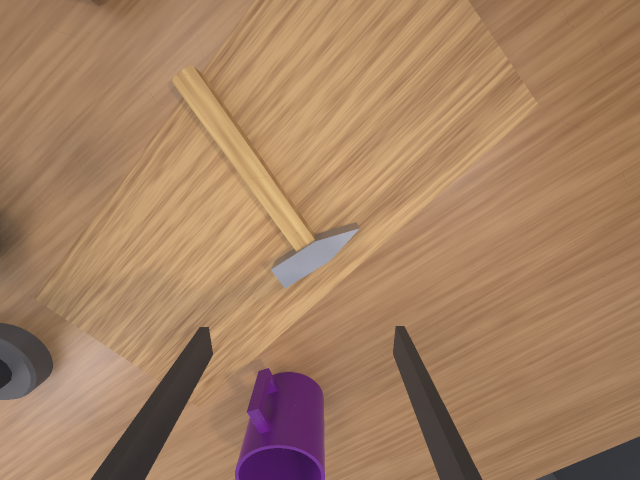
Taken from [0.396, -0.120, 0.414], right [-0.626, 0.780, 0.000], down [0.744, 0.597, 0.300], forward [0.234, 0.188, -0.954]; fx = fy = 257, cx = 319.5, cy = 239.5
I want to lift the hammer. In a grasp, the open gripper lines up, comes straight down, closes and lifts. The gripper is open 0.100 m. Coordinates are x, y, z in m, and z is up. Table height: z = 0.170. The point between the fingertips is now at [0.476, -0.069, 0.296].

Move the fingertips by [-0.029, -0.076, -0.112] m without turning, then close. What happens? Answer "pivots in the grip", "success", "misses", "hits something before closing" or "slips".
success
